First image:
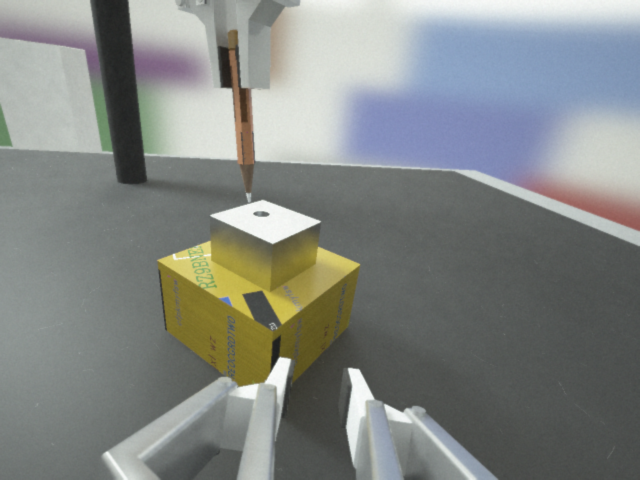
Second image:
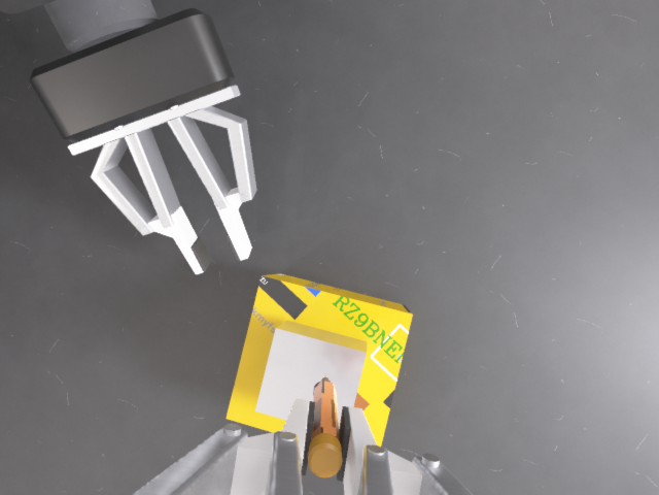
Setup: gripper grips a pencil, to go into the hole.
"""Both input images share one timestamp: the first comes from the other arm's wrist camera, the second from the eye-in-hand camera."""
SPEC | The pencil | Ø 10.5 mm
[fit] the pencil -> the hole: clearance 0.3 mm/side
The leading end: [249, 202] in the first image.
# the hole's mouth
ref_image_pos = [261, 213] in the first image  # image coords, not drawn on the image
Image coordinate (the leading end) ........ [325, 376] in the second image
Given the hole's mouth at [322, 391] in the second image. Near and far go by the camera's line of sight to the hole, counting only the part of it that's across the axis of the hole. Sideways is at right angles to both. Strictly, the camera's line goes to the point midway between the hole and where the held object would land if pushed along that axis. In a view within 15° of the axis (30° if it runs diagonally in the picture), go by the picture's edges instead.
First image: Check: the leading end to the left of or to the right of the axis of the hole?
left
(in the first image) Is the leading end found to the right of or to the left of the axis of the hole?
left
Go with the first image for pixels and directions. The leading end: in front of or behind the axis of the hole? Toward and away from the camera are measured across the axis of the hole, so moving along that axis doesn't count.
in front
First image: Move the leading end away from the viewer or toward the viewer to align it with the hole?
away
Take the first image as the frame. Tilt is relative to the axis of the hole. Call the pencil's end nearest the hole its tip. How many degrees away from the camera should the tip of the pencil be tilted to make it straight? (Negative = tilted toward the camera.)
4°
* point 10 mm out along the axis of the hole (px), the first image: [262, 199]
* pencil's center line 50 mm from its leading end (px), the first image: [243, 115]
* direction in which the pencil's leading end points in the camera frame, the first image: [-0.02, 0.92, 0.39]
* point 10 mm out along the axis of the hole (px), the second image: [320, 397]
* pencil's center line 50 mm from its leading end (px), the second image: [325, 412]
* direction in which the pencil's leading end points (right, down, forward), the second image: [-0.01, 0.03, 1.00]
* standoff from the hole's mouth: 11 mm
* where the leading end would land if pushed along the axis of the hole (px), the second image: [327, 371]
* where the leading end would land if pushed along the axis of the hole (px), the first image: [248, 218]
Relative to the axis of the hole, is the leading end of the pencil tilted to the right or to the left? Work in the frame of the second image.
left
